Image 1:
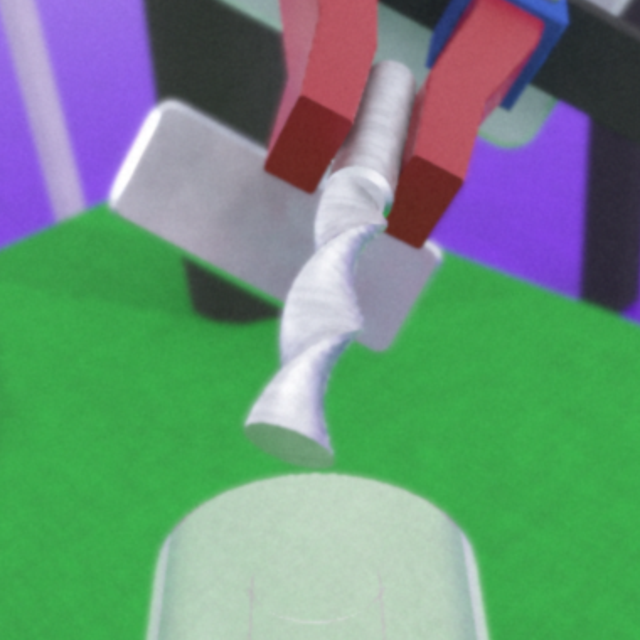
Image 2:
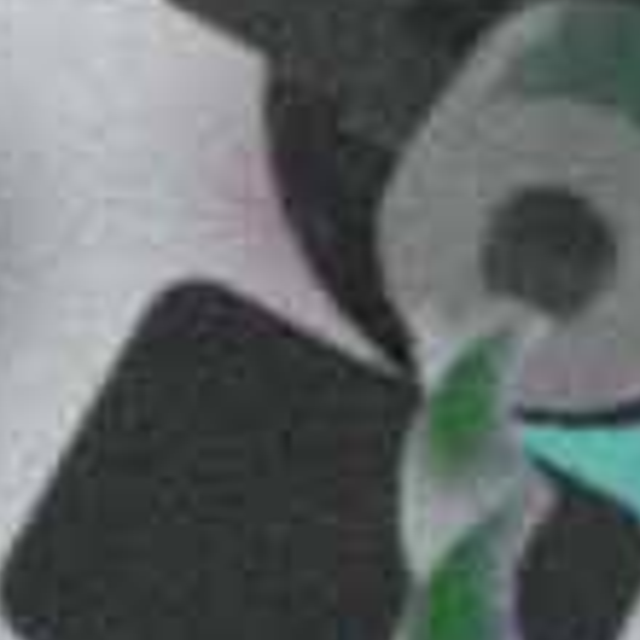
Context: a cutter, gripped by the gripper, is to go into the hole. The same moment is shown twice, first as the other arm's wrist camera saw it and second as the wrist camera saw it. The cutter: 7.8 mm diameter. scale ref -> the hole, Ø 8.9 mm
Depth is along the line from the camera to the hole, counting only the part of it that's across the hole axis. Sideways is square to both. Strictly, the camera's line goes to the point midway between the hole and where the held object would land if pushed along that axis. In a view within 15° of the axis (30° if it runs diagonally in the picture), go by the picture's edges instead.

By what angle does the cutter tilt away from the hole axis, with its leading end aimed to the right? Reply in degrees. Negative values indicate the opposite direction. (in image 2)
-10

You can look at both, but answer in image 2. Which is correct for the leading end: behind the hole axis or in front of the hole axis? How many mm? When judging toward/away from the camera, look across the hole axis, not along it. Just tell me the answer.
in front, 1 mm
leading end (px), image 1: (289, 445)
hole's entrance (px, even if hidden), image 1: (316, 578)
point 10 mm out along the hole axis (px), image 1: (314, 470)
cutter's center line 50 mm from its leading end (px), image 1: (366, 167)
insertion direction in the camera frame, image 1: [0.00, 0.65, -0.76]
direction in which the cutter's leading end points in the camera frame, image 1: [-0.17, 0.58, -0.80]
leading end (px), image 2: (482, 322)
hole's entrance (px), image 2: (548, 256)
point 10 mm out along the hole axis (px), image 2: (518, 323)
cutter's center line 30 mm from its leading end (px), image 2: (474, 599)
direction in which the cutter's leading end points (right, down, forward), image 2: [0.01, -0.46, 0.89]
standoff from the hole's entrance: 13 mm
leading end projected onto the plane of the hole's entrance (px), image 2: (525, 234)
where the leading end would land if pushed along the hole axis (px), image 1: (287, 583)

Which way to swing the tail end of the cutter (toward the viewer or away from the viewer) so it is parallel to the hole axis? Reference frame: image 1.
toward

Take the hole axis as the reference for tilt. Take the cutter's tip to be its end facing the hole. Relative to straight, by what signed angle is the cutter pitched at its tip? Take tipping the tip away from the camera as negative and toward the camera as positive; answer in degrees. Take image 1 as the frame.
+4°

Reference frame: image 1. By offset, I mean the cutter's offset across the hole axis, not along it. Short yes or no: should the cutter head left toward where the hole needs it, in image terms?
No

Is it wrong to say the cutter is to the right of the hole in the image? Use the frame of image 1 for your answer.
Yes

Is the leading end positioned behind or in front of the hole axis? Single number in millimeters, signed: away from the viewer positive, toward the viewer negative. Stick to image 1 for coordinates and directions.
1
